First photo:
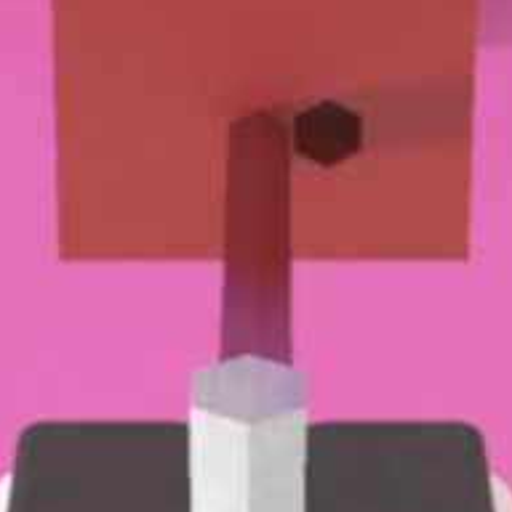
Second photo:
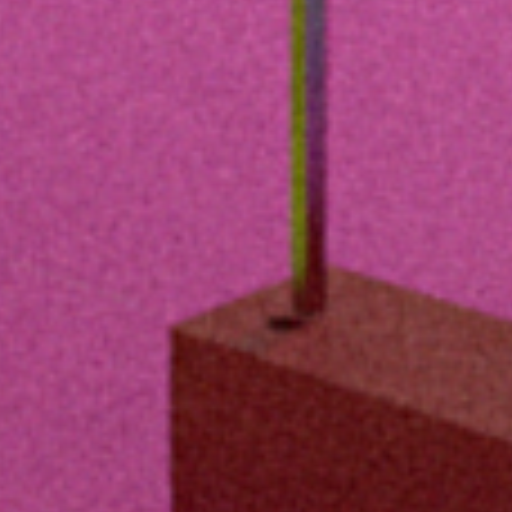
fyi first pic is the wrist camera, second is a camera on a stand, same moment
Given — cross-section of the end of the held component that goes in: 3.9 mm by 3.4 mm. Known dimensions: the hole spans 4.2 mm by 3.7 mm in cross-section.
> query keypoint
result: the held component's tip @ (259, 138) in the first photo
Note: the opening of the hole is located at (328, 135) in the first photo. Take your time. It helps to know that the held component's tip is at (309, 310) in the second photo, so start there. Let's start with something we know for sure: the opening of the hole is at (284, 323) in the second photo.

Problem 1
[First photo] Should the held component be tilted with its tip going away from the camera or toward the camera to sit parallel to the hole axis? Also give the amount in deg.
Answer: 1° away
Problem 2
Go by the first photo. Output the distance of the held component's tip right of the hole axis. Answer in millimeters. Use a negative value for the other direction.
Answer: -3.8
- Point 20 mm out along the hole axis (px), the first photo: (340, 311)
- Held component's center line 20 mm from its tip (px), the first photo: (256, 324)
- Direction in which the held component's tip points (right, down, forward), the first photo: [0.01, -0.34, 0.94]
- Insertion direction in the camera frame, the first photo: [0.00, -0.32, 0.95]
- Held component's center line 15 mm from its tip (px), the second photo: (309, 164)
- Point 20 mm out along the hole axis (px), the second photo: (286, 127)
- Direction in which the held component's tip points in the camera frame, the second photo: [0.02, 0.92, 0.39]
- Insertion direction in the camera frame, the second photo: [0.00, 0.91, 0.41]
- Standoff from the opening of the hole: 0.2 mm
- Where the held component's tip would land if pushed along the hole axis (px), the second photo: (309, 311)
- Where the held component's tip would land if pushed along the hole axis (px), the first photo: (259, 137)
